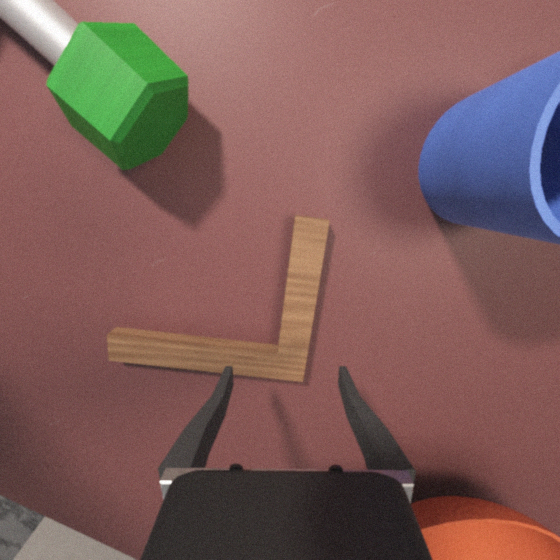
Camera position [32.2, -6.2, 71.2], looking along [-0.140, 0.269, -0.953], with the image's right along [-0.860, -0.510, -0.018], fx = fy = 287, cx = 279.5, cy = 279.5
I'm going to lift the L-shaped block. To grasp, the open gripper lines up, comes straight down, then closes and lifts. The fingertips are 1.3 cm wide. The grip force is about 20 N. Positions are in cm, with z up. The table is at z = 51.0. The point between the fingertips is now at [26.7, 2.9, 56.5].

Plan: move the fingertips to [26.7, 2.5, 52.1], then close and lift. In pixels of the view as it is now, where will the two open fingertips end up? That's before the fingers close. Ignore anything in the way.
[245, 334] and [330, 334]

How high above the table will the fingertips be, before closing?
1.1 cm

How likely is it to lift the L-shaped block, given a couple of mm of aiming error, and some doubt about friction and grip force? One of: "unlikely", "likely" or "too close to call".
too close to call
